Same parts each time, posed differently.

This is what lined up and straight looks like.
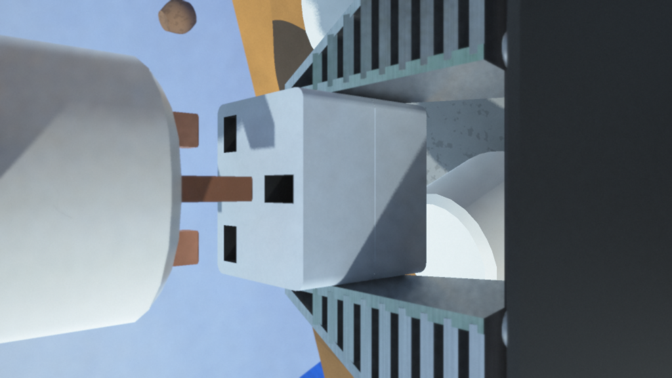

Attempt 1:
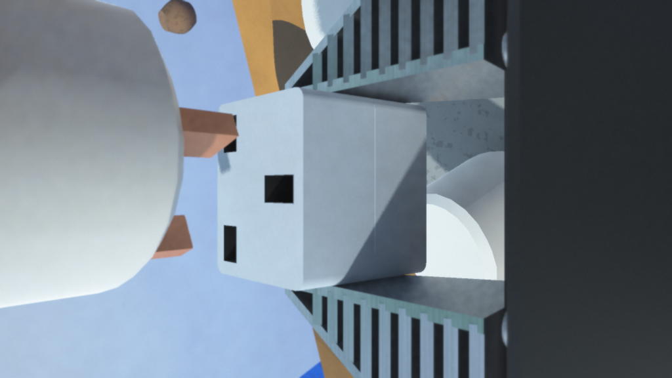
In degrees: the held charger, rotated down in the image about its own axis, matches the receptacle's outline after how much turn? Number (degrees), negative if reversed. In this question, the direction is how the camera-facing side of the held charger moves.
24
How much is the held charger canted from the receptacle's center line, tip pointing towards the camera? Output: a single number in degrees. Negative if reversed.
-9
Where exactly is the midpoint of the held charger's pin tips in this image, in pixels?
[198, 156]
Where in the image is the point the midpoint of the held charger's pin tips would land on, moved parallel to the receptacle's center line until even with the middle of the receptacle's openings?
[255, 158]
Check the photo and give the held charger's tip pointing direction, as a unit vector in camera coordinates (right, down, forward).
[0.65, 0.00, 0.76]
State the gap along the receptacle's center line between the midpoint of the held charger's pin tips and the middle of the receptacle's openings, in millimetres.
11.5 mm

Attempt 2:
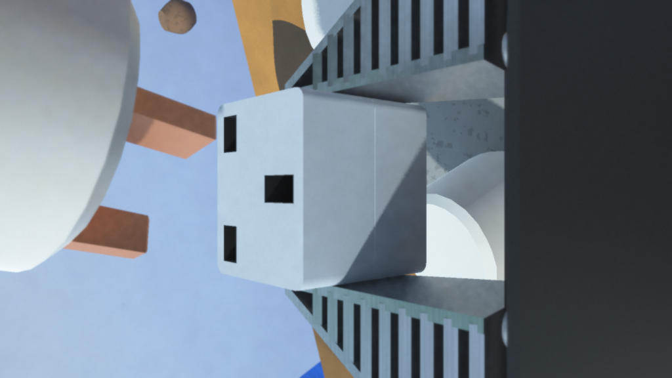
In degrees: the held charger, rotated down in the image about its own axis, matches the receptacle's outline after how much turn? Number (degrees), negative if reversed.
19
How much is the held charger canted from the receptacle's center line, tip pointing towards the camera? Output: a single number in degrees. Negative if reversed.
-3
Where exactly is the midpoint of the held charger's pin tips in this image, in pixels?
[177, 156]
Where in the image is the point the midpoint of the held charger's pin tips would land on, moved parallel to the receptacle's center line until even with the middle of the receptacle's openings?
[270, 160]
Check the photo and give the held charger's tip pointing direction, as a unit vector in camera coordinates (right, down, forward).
[0.71, 0.23, 0.67]
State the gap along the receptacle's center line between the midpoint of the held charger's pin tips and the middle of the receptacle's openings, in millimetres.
17.8 mm

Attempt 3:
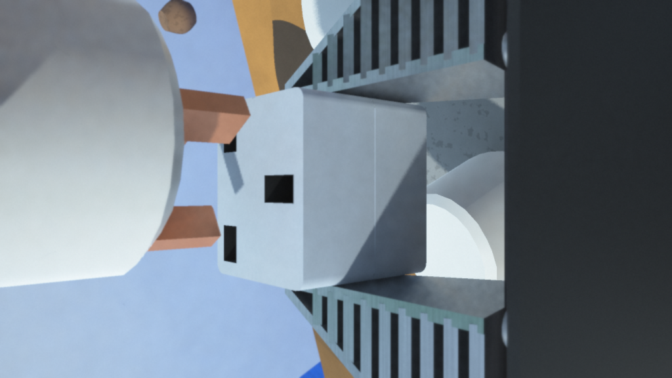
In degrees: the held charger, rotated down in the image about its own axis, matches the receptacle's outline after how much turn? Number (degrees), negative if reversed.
31
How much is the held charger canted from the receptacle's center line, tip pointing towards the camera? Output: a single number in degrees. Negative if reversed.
0
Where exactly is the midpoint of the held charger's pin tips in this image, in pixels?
[220, 146]
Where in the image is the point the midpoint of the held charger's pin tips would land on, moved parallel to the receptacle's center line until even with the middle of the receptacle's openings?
[255, 148]
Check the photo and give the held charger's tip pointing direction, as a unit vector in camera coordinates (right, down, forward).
[0.76, 0.00, 0.65]
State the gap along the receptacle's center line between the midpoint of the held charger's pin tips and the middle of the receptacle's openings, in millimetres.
7.5 mm

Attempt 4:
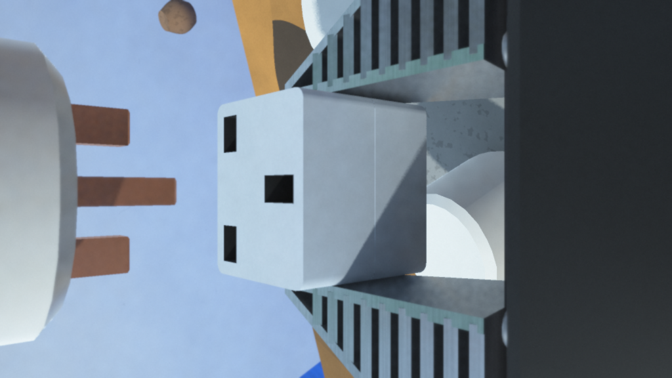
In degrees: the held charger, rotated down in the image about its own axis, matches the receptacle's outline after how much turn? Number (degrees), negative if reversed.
0
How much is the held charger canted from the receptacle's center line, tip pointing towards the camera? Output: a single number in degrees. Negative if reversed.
0
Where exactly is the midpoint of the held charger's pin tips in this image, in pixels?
[147, 191]
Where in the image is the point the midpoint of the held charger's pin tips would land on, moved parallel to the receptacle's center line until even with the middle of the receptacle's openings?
[255, 190]
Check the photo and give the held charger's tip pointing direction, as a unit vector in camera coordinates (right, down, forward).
[0.76, 0.00, 0.64]
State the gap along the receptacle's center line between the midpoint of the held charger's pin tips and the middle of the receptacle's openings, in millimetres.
20.7 mm

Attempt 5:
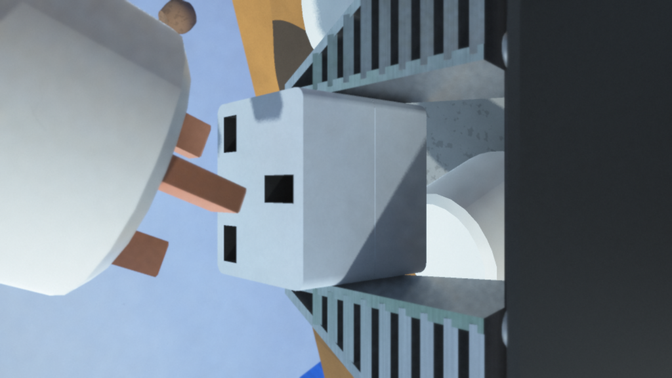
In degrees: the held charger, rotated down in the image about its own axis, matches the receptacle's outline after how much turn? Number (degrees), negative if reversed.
0
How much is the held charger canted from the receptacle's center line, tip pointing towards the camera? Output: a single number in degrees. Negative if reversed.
-1
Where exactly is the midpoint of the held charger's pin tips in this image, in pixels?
[207, 200]
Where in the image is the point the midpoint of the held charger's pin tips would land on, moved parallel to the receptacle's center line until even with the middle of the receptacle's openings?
[271, 199]
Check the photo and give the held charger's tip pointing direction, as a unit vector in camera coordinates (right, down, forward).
[0.70, 0.37, 0.61]
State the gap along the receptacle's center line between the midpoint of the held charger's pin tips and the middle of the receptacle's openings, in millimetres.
12.7 mm
